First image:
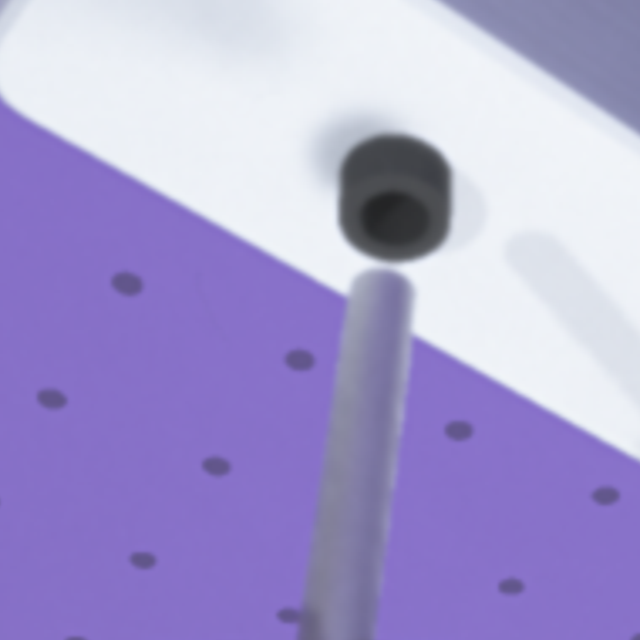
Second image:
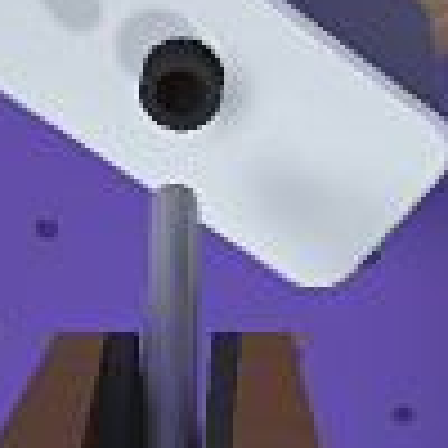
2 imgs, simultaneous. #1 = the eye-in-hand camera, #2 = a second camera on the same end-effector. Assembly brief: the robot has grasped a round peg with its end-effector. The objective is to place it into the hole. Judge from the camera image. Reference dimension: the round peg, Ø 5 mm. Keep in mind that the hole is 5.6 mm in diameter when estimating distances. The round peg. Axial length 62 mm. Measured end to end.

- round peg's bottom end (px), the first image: [383, 289]
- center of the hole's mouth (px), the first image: [394, 220]
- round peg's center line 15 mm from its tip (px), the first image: [361, 448]
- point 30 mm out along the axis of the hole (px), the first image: [379, 506]
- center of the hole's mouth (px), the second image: [180, 93]
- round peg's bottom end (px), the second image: [174, 203]
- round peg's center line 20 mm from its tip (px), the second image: [172, 296]
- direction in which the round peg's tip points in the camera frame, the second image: [-0.07, -0.53, 0.85]
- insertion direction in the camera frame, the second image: [-0.01, -0.57, 0.82]
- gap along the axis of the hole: 14.3 mm
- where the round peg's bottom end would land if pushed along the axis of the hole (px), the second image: [183, 141]
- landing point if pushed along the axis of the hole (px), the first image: [390, 160]
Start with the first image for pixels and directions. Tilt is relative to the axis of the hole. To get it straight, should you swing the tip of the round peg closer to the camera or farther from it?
farther
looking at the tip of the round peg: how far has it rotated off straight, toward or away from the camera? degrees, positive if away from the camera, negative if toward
-3°
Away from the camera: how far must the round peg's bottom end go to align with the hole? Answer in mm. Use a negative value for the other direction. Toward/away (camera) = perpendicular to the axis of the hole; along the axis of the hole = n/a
5.9
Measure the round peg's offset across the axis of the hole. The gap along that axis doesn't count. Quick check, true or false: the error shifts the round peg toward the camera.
True
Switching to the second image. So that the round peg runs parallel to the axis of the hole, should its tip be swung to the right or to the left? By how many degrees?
3 degrees right
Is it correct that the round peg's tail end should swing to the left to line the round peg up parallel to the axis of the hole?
yes
